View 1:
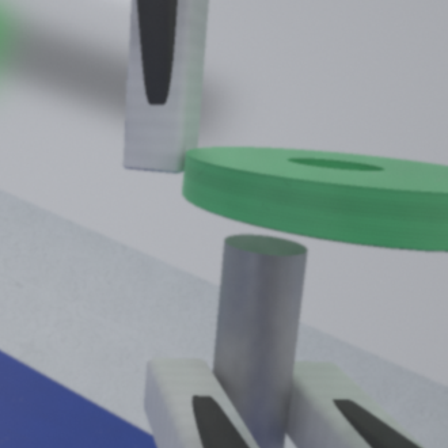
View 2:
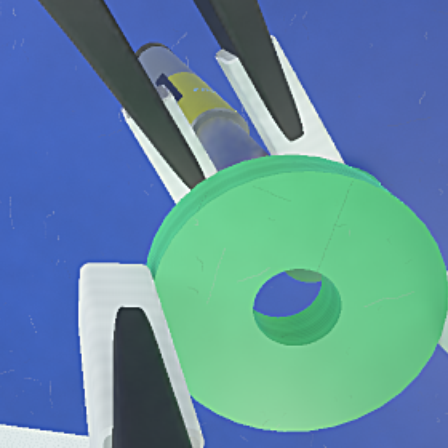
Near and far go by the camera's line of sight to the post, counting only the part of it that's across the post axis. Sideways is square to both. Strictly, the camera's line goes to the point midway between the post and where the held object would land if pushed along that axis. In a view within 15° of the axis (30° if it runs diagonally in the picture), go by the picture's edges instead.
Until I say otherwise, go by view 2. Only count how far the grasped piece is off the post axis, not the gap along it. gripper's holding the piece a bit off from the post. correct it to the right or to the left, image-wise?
to the right
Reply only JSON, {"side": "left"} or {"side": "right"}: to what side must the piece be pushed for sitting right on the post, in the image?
{"side": "right"}
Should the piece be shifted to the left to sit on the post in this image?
No
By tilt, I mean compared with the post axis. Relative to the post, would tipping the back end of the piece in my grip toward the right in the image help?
Yes
